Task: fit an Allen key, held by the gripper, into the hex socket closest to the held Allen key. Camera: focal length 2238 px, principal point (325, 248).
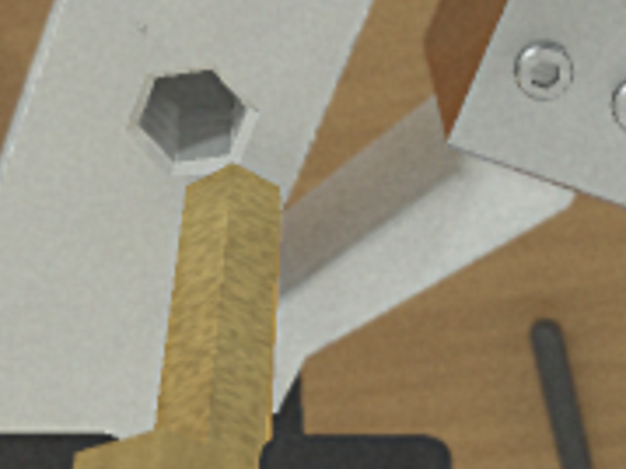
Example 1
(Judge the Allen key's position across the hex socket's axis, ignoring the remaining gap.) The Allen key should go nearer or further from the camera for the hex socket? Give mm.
Nearer, 4 mm.
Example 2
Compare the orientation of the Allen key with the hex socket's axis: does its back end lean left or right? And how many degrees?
0 degrees
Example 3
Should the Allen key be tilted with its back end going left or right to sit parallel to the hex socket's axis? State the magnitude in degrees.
0 degrees
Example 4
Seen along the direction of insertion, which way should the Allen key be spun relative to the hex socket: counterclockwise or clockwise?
It should be spun clockwise.
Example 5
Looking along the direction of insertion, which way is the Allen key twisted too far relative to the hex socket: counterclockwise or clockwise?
counterclockwise
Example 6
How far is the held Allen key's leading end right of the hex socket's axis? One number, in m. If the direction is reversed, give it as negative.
0.004
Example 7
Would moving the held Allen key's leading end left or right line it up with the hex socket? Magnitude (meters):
Left, 0.004 m
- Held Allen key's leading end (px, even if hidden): (234, 207)
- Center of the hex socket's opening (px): (192, 121)
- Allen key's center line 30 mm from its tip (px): (212, 446)
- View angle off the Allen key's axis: 28 degrees
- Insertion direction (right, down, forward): [0.01, -0.50, 0.86]
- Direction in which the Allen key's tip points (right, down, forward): [0.01, -0.49, 0.87]
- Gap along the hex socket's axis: 0.005 m
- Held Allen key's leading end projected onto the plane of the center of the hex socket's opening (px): (236, 175)
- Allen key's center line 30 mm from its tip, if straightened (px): (213, 452)
